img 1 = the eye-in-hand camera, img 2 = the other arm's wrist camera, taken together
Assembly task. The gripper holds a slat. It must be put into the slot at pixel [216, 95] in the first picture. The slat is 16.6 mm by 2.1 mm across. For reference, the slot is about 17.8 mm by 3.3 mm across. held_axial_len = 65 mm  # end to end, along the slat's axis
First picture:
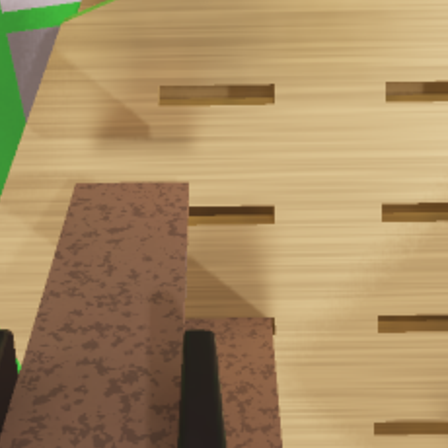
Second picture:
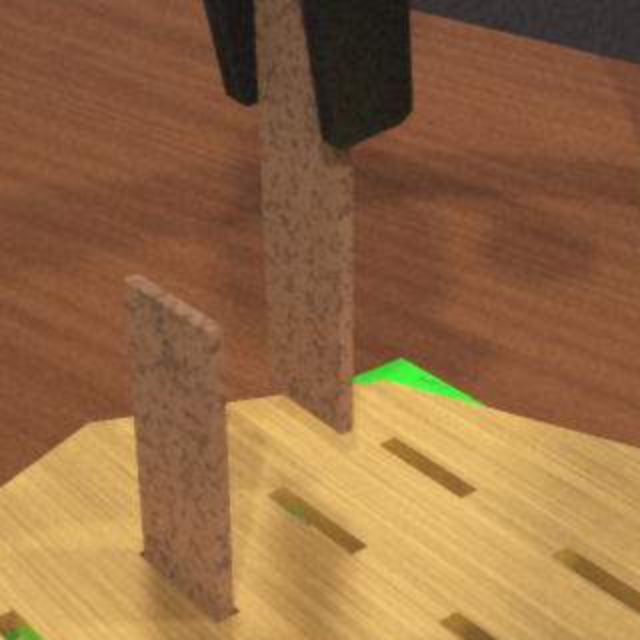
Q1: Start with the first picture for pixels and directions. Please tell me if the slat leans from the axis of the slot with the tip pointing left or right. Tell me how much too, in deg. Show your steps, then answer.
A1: Tip at (132, 188)
50 mm back along its center line: (93, 428)
If it were straight, that would be at (81, 412)
The difference has a component of 13.3 px right
At about 10.53 px/mm, that's 13.3 / 10.53 = 1.3 mm
Its tail end leans asin(1.3 / 50) = 1° that way, so its tip points left
Answer: Left, 1°
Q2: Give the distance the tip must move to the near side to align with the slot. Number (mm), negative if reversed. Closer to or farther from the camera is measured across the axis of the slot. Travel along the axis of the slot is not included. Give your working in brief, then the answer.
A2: The first picture: tip at (132, 188), slot at (216, 95)
The second picture: tip at (310, 407), slot at (426, 466)
Let g be the gap along the axis, d the offset away from the first picture's camera, and s the offset to the right in the first picture
s ≈ -10.4 mm
In the first picture it looks 14.1 mm out along the axis: 0.33 g + 0.94 d + 0.11 s = 14.1
In the second picture it looks 7.5 mm out along the axis: 0.83 g - 0.32 d - 0.46 s = 7.5
Solving: g = 8.4 mm, d = 13.3 mm
Answer: +13.3
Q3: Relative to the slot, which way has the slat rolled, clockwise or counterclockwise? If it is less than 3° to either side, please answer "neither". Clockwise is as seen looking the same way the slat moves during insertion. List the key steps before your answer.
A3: Across its tip, its midline runs from (76, 188) to (189, 188)
Matched to the slot, that would run from (76, 189) to (189, 187)
So it's rolled about 1° clockwise
Answer: neither
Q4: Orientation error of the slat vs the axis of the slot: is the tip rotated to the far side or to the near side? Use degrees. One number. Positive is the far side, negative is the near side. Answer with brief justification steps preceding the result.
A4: Tip at (132, 188)
50 mm back along its center line: (93, 428)
If it were straight, that would be at (81, 412)
The difference has a component of 14.9 px to the far side
At about 8.81 px/mm, that's 14.9 / 8.81 = 1.7 mm
Its tail end leans asin(1.7 / 50) = 2° that way, so its tip points to the near side
Answer: -2
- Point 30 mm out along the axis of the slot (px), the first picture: (213, 176)
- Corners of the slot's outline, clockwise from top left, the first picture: (157, 86), (274, 84), (274, 104), (158, 106)
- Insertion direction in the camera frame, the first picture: [0.00, -0.29, 0.96]
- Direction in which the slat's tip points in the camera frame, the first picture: [-0.02, -0.32, 0.95]
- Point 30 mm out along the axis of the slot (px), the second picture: (435, 279)
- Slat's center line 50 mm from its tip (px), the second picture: (302, 66)
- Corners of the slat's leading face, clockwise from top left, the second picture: (270, 386), (282, 381), (353, 430), (341, 436)
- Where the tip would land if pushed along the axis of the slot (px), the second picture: (310, 457)
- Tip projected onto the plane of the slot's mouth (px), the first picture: (138, 165)
